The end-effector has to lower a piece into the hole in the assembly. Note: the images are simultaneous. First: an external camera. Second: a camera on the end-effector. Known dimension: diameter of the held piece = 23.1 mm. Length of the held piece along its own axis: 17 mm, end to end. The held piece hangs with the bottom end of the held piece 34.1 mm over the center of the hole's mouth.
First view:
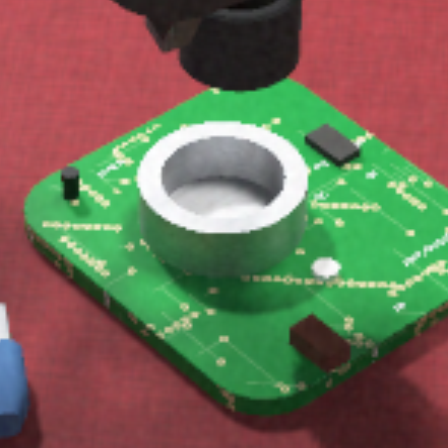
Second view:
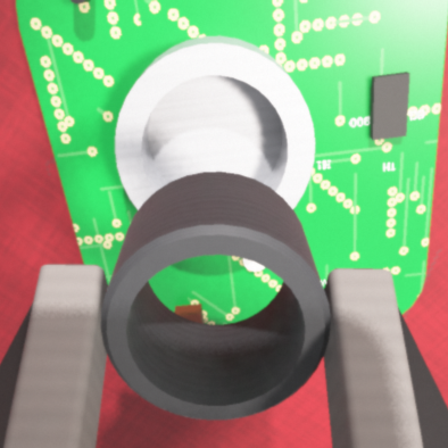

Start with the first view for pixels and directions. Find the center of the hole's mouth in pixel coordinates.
[222, 176]

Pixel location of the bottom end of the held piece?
[238, 53]

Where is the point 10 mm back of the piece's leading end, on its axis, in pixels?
[239, 11]

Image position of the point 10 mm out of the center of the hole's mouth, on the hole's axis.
[223, 138]

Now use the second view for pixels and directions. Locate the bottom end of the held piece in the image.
[215, 263]

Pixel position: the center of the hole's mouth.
[214, 155]

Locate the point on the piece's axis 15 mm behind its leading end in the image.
[215, 326]

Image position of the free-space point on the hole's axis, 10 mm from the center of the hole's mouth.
[214, 172]

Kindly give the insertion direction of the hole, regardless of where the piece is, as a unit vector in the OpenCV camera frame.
[0.00, -0.55, 0.84]

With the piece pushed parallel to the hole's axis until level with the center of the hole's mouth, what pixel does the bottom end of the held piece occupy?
[217, 179]

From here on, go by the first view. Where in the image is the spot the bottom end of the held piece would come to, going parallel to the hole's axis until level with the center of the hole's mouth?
[236, 187]

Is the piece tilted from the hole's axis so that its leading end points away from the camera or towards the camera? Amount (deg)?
towards, 0.3°

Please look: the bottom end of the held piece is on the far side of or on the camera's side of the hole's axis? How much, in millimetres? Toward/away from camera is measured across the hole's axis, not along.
camera's side, 3.2 mm

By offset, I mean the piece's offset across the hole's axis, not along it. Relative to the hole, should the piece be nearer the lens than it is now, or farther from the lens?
Farther

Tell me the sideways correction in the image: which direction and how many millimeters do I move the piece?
Left, 2.7 mm
